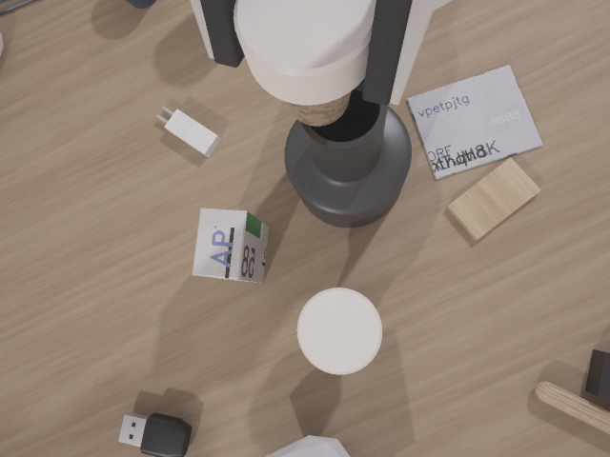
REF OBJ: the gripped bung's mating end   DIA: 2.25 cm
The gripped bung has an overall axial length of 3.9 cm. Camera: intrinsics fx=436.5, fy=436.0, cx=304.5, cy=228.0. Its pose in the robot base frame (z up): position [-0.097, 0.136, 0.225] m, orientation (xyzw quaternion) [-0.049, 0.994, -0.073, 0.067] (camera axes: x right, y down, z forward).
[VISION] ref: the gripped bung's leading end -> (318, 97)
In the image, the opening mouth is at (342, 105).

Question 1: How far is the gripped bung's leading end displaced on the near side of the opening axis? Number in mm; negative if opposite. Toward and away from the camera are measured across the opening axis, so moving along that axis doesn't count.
-2.3
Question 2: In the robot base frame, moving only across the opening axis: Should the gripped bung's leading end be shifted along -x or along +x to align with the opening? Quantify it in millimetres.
-x, 7.0 mm
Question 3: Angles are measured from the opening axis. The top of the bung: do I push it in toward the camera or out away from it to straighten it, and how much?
In toward the camera, 2.7 degrees
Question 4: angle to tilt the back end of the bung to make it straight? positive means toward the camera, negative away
+2.7°
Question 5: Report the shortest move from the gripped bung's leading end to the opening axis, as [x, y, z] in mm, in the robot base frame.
[-7.0, 0.6, 0.0]
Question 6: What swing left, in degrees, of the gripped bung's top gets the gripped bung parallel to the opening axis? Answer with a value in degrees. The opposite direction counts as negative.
1.9
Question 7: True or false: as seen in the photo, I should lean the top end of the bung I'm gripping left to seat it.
True
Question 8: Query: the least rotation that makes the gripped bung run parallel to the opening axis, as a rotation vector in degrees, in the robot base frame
[-3, 1, 0]
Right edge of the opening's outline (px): (380, 99)
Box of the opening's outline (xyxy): [304, 70, 380, 142]
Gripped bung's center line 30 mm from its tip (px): (309, 33)
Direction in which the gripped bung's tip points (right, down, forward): [0.10, 0.20, 0.97]
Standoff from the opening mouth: 3.6 mm
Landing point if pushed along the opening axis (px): (319, 102)
